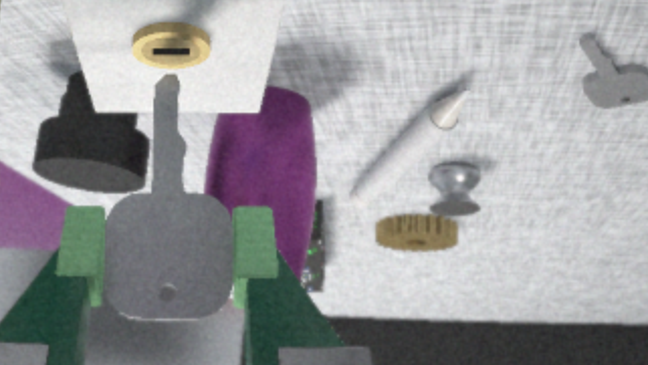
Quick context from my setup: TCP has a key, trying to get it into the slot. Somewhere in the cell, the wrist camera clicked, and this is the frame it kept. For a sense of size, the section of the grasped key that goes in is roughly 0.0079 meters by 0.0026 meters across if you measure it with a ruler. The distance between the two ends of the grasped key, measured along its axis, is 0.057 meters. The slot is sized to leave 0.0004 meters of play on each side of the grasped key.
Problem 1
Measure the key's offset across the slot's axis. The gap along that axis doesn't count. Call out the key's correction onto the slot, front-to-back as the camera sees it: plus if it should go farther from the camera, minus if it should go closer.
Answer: -5 mm

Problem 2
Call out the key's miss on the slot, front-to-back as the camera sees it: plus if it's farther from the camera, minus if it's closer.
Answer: +5 mm

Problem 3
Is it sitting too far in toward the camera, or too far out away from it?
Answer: Too far out away from it
